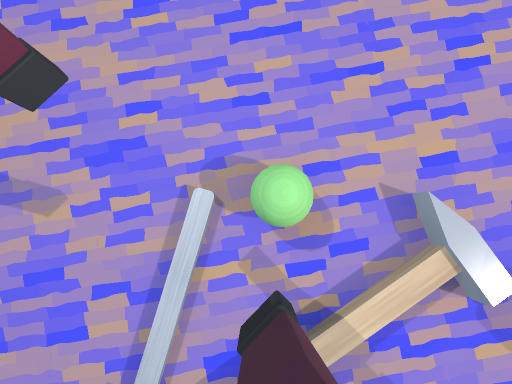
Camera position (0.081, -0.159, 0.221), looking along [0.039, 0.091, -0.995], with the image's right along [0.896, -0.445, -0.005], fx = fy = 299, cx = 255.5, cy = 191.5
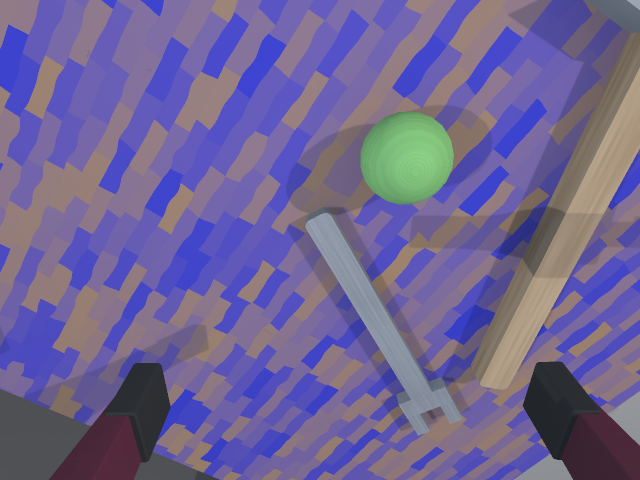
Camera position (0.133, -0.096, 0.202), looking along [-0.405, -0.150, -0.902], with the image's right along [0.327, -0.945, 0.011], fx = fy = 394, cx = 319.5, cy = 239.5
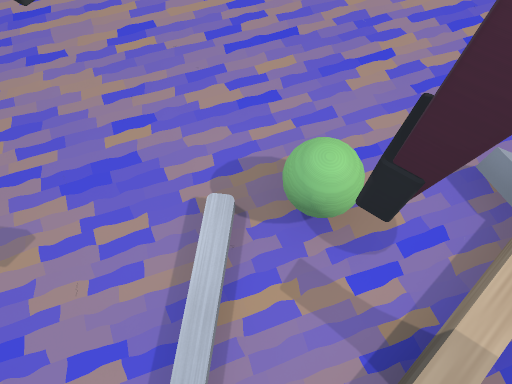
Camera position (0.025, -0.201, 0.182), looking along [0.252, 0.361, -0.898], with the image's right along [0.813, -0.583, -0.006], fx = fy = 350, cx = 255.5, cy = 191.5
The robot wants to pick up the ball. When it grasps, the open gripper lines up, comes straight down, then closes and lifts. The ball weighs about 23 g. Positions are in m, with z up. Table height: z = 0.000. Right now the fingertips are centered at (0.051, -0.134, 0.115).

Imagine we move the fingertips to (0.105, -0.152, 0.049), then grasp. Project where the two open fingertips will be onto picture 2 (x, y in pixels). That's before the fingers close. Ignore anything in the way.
(290, 174) and (559, 175)

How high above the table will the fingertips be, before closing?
0.049 m

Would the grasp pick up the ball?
No

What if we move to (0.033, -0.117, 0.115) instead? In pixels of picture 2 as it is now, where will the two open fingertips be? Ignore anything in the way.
(100, 414) and (448, 412)
